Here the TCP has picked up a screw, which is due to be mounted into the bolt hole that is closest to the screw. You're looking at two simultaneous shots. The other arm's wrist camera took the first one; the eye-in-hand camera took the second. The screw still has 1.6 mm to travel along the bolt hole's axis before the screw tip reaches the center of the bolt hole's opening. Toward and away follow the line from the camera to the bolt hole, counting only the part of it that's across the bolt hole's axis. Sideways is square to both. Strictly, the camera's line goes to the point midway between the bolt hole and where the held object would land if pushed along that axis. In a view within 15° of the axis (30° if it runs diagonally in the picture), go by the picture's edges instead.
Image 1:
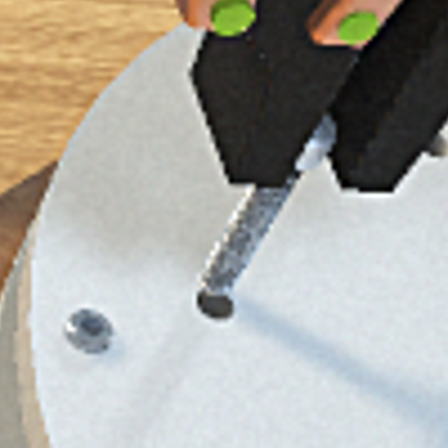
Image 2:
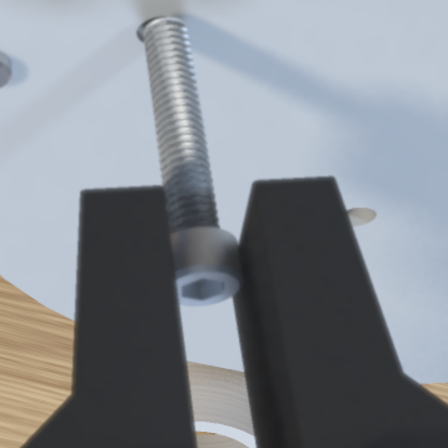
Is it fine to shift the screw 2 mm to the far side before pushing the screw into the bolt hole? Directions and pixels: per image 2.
Yes. It's already straight, so go ahead.
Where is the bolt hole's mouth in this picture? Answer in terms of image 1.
(215, 304)
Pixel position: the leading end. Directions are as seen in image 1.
(216, 283)
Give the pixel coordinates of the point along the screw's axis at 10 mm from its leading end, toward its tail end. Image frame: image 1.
(244, 234)
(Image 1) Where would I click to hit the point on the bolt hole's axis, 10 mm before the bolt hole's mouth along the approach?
(242, 258)
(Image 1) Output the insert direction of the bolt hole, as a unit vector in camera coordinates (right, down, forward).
[-0.22, 0.60, 0.77]
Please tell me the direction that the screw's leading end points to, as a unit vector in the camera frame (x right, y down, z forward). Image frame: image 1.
[-0.24, 0.62, 0.74]
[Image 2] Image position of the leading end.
(165, 30)
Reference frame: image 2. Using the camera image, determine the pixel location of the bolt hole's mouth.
(161, 31)
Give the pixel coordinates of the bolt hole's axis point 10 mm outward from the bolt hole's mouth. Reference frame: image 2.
(169, 108)
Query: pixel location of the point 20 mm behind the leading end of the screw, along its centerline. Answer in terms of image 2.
(188, 189)
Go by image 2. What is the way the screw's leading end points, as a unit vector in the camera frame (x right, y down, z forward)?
[-0.07, -0.80, 0.59]
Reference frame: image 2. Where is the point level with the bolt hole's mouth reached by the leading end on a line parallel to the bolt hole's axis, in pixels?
(164, 18)
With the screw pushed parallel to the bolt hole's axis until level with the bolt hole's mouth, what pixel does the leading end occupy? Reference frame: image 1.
(211, 290)
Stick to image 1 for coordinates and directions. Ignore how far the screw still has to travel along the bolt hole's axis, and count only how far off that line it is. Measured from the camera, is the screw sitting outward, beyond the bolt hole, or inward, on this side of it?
Outward
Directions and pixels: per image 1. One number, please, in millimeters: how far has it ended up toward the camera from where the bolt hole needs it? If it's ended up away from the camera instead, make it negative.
-2 mm
